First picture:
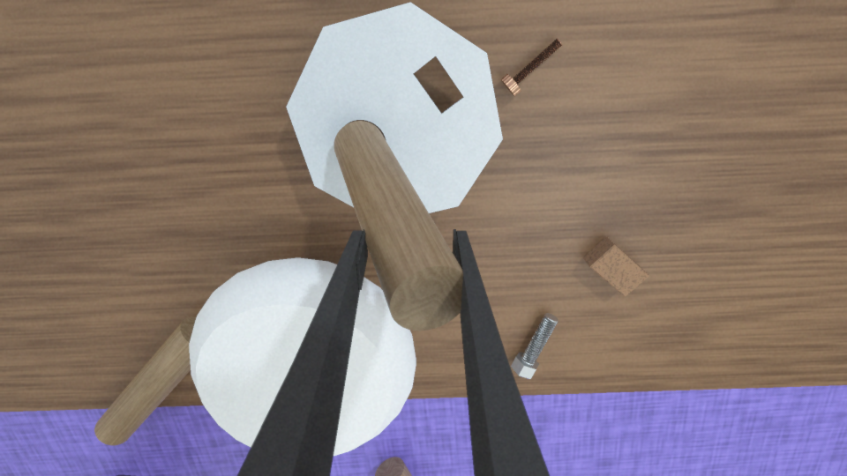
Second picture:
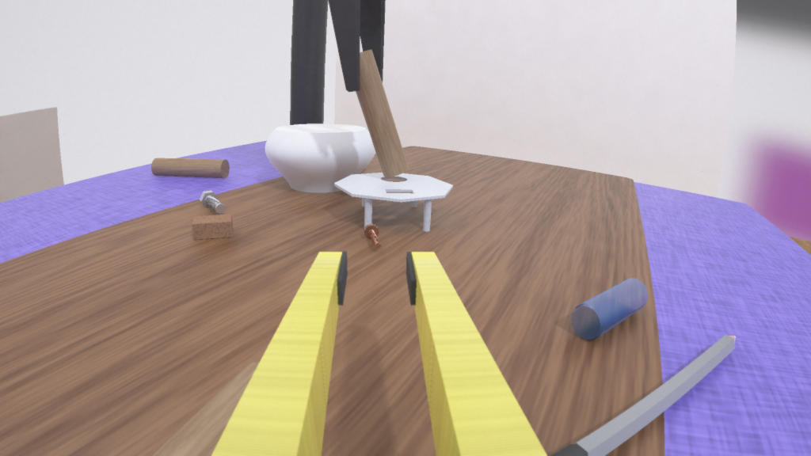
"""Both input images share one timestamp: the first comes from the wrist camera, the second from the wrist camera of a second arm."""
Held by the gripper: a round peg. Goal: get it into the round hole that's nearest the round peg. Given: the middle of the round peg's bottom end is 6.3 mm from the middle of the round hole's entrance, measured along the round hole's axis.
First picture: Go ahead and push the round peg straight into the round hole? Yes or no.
No. Tilt the round peg's back end 17.2 deg left and 11.7 deg up in the image, pivoting on its tip. Shift the round peg 0.001 m down in the image. Then slide it straight in.
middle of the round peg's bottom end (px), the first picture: (359, 145)
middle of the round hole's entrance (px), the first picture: (361, 145)
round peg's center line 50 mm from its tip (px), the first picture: (388, 207)
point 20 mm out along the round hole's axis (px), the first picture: (354, 156)
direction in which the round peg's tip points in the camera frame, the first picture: [-0.29, -0.55, 0.78]
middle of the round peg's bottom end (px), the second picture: (395, 171)
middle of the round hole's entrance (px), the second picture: (394, 179)
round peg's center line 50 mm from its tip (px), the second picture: (376, 110)
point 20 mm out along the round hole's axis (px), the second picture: (395, 153)
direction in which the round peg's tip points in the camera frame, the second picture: [0.28, 0.85, 0.45]
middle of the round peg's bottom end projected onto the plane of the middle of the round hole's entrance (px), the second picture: (395, 179)
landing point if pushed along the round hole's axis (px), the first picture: (361, 142)
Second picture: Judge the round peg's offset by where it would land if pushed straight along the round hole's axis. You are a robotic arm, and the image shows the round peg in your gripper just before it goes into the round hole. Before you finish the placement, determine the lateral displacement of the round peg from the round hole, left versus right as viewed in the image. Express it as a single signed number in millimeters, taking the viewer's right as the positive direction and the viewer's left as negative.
+1 mm
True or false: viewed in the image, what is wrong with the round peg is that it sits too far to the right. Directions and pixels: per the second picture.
True
